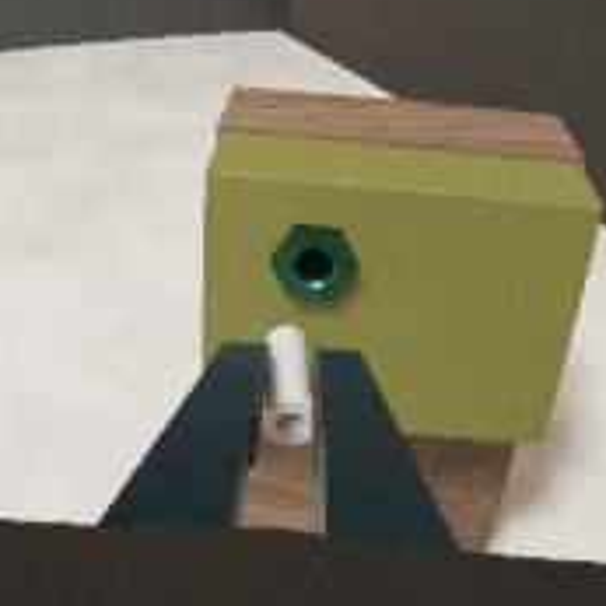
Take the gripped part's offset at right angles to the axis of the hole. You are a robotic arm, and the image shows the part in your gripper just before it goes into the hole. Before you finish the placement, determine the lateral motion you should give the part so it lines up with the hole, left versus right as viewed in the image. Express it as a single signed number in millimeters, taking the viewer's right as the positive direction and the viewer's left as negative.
+3.2 mm

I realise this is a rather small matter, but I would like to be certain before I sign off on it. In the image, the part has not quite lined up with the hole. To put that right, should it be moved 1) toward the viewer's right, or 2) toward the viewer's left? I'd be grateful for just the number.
1

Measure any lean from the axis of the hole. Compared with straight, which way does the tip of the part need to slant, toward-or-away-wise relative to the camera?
Away from the camera

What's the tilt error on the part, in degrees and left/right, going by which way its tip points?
7.8° left

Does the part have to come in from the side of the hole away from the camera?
Yes
